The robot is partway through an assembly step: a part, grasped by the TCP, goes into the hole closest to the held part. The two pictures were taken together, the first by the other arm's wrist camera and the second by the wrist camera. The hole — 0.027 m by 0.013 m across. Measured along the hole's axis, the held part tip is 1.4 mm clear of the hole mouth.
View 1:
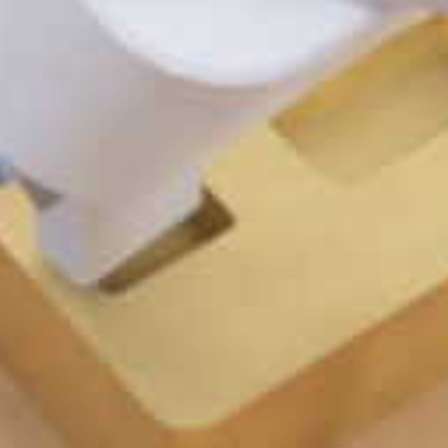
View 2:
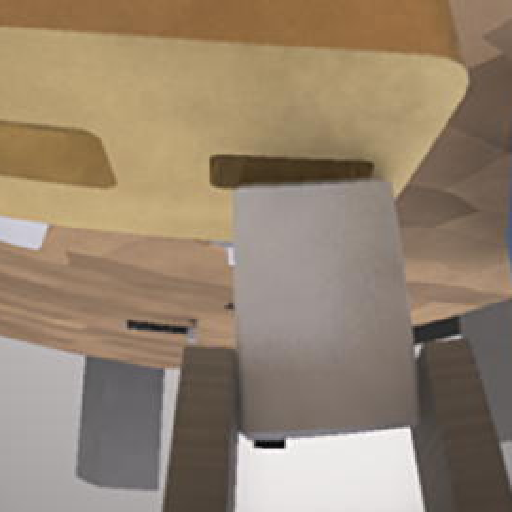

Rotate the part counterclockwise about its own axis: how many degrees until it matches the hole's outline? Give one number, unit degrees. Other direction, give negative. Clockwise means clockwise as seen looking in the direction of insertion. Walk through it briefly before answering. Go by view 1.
Across its tip, its midline runs from (62, 267) to (174, 186)
Matched to the hole, that would run from (58, 262) to (178, 190)
So it's rolled about 5° counterclockwise
So: -5

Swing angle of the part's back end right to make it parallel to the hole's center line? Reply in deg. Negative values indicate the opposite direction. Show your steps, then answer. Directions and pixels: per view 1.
Tip at (119, 226)
10 mm back along its center line: (118, 187)
If it were straight, that would be at (122, 187)
The difference has a component of 3.3 px left
At about 6.34 px/mm, that's 3.3 / 6.34 = 0.5 mm
Its back end leans asin(0.5 / 10) = 3° that way, so its tip points right
So: 3

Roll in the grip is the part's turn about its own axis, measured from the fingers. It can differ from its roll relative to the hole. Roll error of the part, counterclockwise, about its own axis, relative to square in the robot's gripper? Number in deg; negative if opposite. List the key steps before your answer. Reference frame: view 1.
Across its tip, its midline runs from (62, 267) to (174, 186)
Square in the fingers, that would run from (62, 267) to (174, 186)
So it's rolled about 0°
So: 0
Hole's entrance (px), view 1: (152, 234)
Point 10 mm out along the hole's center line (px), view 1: (156, 195)
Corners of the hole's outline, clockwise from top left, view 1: (62, 246), (193, 172), (242, 223), (110, 299)
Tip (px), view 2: (311, 193)
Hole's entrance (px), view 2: (289, 175)
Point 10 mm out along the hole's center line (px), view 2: (290, 231)
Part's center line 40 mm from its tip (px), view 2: (329, 426)
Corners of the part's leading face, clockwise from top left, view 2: (239, 183), (384, 176), (375, 199), (242, 206)
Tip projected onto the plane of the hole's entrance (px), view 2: (311, 185)
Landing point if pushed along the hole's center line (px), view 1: (119, 231)
